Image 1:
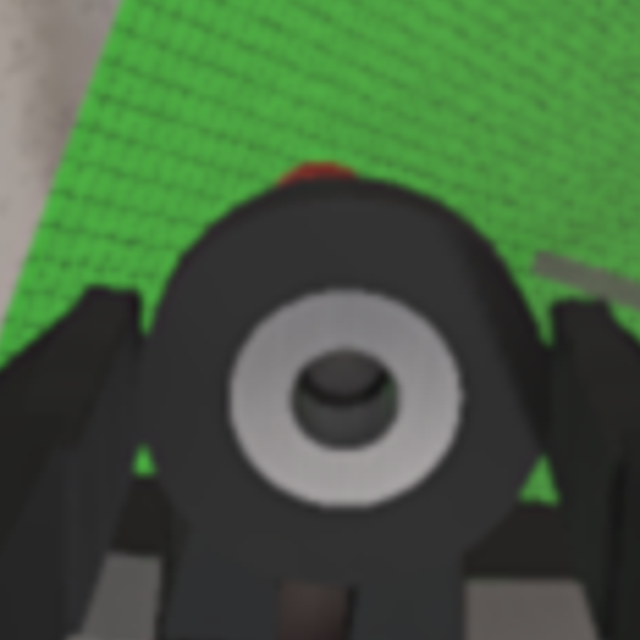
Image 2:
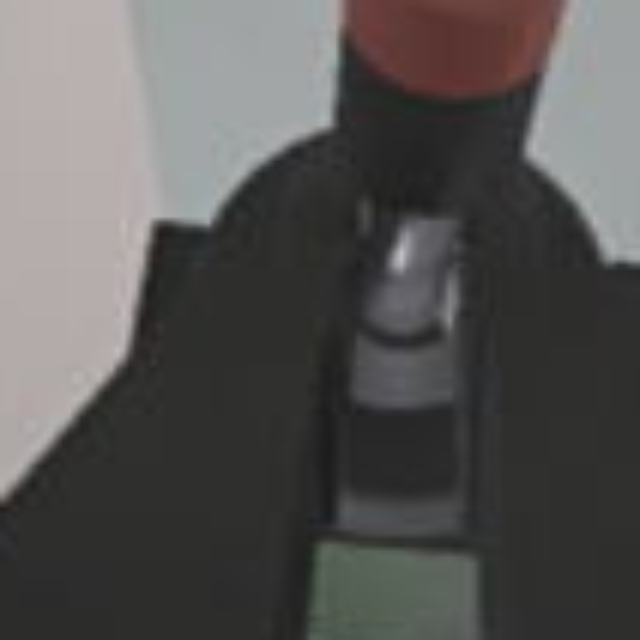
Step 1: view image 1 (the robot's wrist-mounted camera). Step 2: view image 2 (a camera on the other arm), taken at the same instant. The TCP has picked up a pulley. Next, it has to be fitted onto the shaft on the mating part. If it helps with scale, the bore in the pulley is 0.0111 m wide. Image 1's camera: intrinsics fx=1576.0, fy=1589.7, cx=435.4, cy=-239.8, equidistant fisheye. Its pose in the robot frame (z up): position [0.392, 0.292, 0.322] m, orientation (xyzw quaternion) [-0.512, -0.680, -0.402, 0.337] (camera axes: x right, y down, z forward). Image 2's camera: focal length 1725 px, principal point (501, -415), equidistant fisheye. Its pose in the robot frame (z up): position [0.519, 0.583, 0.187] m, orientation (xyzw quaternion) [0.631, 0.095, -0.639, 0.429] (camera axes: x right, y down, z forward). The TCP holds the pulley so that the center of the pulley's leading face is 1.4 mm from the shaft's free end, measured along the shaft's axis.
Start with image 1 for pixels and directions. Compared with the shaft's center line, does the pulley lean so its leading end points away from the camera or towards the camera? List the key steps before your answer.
Leading end at (342, 361)
10 mm back along its center line: (344, 390)
If it were straight, that would be at (347, 395)
The difference has a component of 5.3 px towards the camera
At about 9.04 px/mm, that's 5.3 / 9.04 = 0.6 mm
Its rear end leans asin(0.6 / 10) = 3° that way, so its leading end points away from the camera
=> away
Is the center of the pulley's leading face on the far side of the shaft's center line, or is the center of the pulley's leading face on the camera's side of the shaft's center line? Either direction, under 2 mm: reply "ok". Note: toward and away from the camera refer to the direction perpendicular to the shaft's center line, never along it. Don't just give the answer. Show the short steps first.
Leading end at (342, 361), shaft at (344, 357)
Gap along the axis ≈ 1.4 mm
Pushed straight on, it lands at (341, 356)
Its miss has a component of 1.7 px towards the camera
Scale that way ≈ 8.56 px/mm
Offset = 1.7 / 8.56 = 0.2 mm
=> ok
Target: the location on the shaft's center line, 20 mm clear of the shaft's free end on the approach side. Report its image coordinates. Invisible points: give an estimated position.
(356, 428)
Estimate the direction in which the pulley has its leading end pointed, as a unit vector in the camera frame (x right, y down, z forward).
[-0.08, 0.07, 0.99]
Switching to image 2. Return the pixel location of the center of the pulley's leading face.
(403, 299)
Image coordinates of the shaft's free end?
(400, 294)
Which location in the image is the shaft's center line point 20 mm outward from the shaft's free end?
(387, 372)
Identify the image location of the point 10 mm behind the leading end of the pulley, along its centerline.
(399, 335)
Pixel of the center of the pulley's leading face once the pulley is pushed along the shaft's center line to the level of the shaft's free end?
(404, 293)
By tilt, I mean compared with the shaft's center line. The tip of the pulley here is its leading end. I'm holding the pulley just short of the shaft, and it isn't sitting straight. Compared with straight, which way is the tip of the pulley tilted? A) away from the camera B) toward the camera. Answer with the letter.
B
